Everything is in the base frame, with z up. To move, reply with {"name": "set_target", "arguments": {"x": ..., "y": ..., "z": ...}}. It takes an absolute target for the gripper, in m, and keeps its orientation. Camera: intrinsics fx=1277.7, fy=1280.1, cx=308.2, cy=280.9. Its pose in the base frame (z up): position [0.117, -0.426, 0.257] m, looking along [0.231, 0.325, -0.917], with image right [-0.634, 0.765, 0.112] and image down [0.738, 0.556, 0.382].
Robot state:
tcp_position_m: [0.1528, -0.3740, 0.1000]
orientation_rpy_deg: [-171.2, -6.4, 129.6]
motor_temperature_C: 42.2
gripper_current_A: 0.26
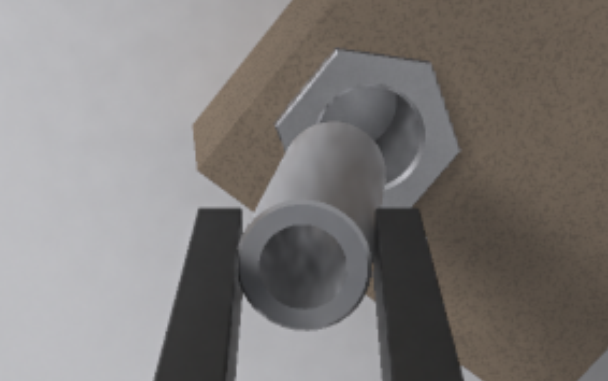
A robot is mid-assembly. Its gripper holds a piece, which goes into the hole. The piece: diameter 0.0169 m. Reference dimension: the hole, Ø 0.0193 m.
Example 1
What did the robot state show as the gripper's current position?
[0.1528, -0.3740, 0.1000]
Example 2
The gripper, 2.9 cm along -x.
{"name": "set_target", "arguments": {"x": 0.1238, "y": -0.3740, "z": 0.1000}}
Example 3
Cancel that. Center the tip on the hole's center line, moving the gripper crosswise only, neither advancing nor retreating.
{"name": "set_target", "arguments": {"x": 0.1482, "y": -0.3647, "z": 0.1000}}
